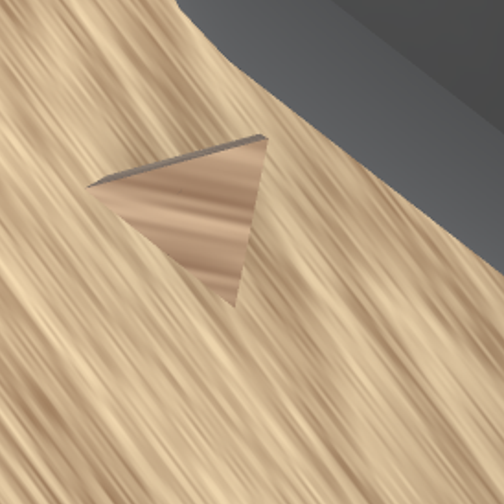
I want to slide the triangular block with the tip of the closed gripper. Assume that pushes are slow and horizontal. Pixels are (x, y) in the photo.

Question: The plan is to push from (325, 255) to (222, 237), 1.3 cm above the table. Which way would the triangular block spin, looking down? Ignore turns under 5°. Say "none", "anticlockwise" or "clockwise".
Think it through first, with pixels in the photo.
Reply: In the photo, it goes mostly left.
The center of mass is at (197, 202).
The push's line passes below the center of mass.
Pushing left, below the center of mass, turns it clockwise.
Answer: clockwise
